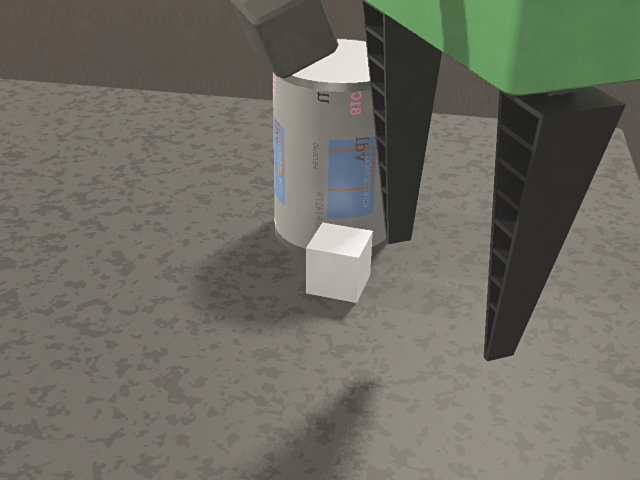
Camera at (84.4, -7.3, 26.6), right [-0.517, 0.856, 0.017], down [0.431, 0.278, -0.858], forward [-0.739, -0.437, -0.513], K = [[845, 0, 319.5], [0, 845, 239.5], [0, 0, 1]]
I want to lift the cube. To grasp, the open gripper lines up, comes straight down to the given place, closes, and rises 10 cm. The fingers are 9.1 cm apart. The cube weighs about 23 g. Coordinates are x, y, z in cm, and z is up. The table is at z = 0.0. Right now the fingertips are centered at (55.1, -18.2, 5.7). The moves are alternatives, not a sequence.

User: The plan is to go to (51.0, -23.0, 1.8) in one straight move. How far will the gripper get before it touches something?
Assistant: About 5.2 cm

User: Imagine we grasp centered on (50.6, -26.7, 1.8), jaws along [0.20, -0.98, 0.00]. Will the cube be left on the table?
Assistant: No.

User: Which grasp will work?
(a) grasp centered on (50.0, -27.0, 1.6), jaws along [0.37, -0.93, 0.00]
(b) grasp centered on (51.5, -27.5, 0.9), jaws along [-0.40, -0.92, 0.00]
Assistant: (a)

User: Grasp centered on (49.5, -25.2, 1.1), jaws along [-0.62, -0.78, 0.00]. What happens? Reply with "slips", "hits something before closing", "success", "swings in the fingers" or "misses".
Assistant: hits something before closing

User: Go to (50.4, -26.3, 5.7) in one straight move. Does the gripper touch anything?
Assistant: Yes.

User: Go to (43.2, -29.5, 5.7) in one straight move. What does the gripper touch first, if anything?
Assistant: The can
